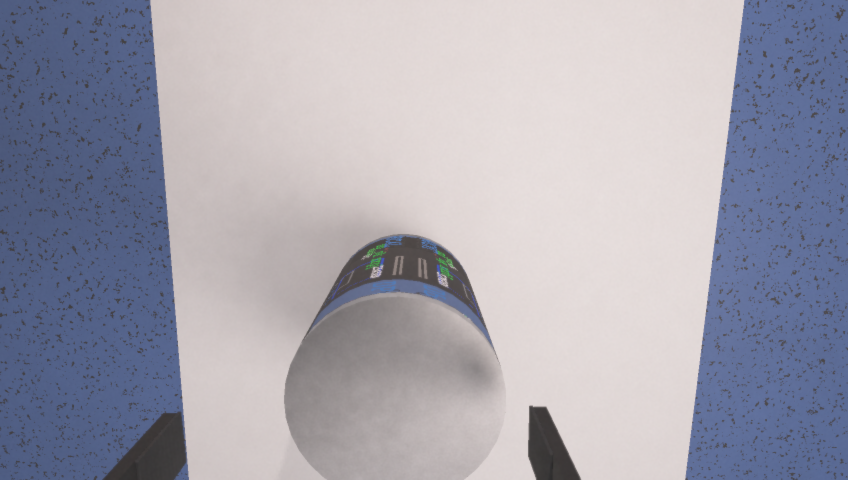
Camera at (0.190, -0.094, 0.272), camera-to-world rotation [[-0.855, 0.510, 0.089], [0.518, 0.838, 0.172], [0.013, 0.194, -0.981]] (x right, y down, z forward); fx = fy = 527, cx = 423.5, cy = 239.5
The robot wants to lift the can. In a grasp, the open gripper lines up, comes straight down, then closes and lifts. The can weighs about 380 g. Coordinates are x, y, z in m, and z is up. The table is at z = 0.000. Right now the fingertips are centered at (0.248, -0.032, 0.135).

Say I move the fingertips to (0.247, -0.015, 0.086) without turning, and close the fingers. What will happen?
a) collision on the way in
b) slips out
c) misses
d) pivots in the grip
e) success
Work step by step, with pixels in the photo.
Open fingertips: (269, 397) and (525, 393)
Their height above the table: 0.086 m
Way in: clear.
The fingers overlap it by 0.024 m from their tips.
Width at the pads: 0.073 m
Once gripped, the pads press on it about 5° from head-on.
Weight: about 380 g
Center of mass: (400, 340), 0.010 m horizontally from the middle of where it's gripped
The pads can hold that.
Answer: e

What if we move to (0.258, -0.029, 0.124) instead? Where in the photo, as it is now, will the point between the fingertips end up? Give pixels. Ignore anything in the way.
(338, 436)

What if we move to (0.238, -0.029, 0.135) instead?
(390, 427)

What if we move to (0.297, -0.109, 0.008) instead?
(219, 223)
